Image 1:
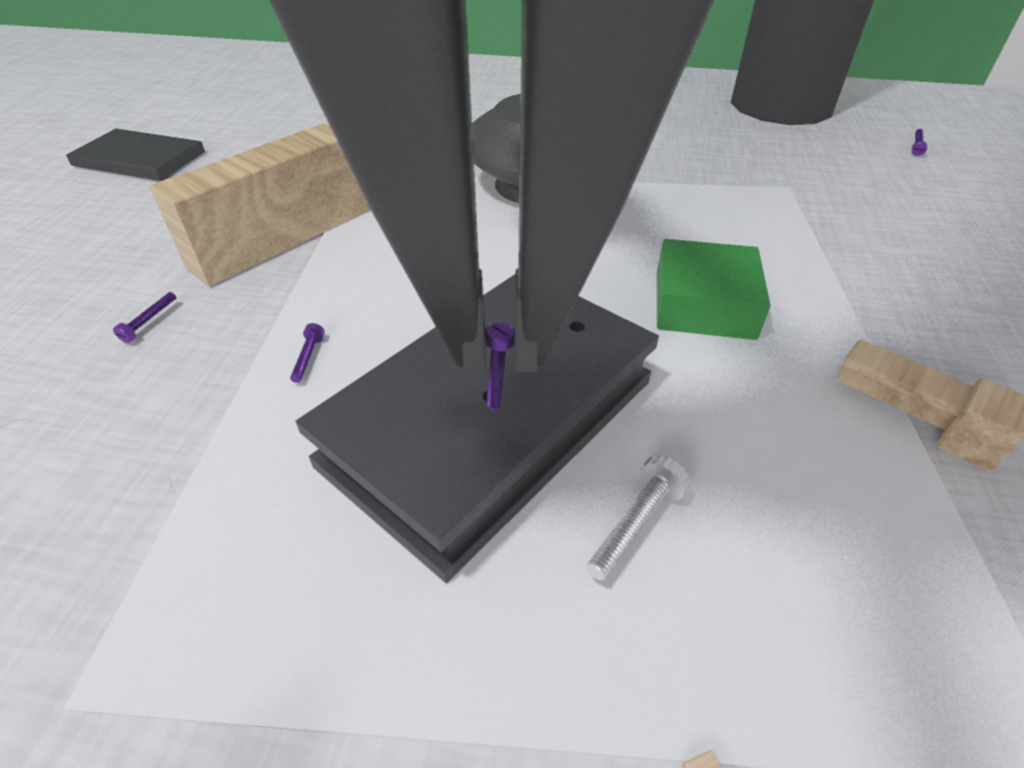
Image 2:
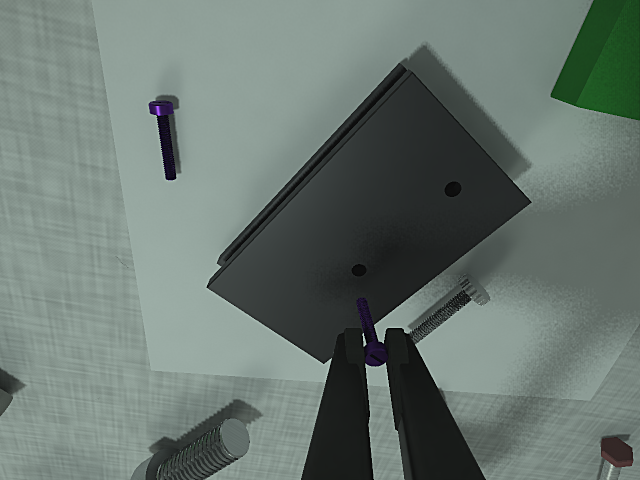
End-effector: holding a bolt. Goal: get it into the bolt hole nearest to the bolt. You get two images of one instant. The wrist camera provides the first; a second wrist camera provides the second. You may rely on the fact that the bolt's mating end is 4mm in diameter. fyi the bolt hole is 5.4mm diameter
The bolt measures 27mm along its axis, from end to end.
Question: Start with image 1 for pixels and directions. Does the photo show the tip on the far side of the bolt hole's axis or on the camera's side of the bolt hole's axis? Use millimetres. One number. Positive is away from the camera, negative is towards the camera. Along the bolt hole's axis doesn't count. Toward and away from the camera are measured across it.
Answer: -9.3
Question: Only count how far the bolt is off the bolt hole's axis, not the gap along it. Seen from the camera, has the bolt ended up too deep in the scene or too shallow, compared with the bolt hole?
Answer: Too shallow
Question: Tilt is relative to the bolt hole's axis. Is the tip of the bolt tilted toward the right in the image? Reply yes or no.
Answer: no
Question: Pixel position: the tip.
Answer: (493, 405)
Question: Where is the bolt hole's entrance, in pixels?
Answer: (491, 395)
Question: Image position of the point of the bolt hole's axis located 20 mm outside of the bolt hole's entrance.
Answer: (489, 344)
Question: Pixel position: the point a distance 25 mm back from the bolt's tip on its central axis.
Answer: (499, 336)
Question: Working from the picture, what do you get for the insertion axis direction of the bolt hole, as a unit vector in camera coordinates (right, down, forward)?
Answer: [0.00, 0.71, 0.71]
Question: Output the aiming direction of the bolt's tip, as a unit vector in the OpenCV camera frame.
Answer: [-0.08, 0.71, 0.70]
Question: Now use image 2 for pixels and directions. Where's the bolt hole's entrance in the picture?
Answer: (359, 270)
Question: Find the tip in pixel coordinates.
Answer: (361, 301)
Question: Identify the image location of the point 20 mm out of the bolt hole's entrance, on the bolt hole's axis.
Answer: (364, 306)
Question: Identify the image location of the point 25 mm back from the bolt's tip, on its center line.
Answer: (375, 353)
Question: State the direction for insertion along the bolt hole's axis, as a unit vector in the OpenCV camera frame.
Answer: [0.00, -0.49, 0.87]
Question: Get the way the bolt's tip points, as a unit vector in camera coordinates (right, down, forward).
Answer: [-0.08, -0.49, 0.87]
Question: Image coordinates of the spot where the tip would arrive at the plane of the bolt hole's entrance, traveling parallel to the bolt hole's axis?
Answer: (360, 291)
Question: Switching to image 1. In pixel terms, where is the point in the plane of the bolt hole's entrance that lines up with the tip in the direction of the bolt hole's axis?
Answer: (494, 419)
